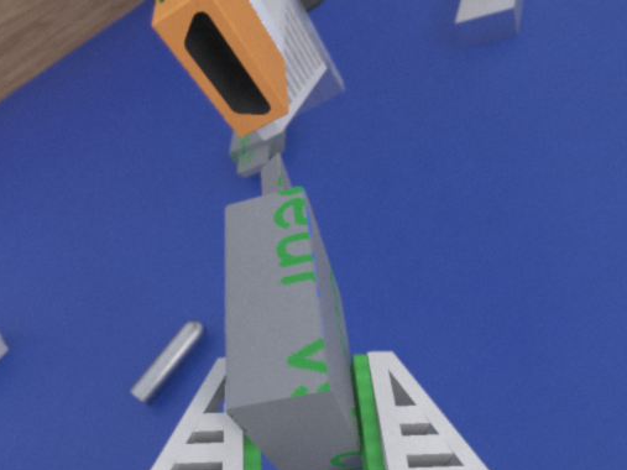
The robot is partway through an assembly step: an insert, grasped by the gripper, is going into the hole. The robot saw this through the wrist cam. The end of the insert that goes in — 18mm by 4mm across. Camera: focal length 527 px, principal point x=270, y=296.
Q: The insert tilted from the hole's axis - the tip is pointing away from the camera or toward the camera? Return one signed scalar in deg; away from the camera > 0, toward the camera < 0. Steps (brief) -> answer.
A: Tip at x=282, y=193
30 mm back along its center line: x=296, y=339
If it were straight, that would be at x=292, y=343
The difference has a component of 3.8 px toward the camera
At about 3.57 px/mm, that's 3.8 / 3.57 = 1.1 mm
Its rear end leans asin(1.1 / 30) = 2° that way, so its tip points away from the camera
Final answer: +2
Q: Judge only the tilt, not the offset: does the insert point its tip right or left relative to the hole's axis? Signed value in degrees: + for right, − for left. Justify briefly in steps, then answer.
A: Tip at x=282, y=193
30 mm back along its center line: x=296, y=339
If it were straight, that would be at x=292, y=343
The difference has a component of 4.7 px right
At about 7.1 px/mm, that's 4.7 / 7.1 = 0.7 mm
Its rear end leans asin(0.7 / 30) = 1° that way, so its tip points left
Final answer: -1
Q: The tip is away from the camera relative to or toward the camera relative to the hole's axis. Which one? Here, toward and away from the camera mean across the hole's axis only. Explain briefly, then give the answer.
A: Tip at x=282, y=193, hole at x=225, y=72
Gap along the axis ≈ 11.4 mm
Pushed straight in, it lands at x=279, y=150
Its miss has a component of 77.7 px away from the camera
Scale that way ≈ 4.92 px/mm
Offset = 77.7 / 4.92 = 15.8 mm
Final answer: Away
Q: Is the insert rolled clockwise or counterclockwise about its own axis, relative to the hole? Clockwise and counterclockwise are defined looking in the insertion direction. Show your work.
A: Across its tip, its midline runs from x=272, y=196 to x=293, y=190
Matched to the hole, that would run from x=273, y=197 to x=292, y=188
So it's rolled about 13° clockwise
Final answer: Clockwise
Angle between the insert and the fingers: 2°
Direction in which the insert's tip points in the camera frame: [-0.05, -0.80, 0.60]
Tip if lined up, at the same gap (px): x=224, y=116
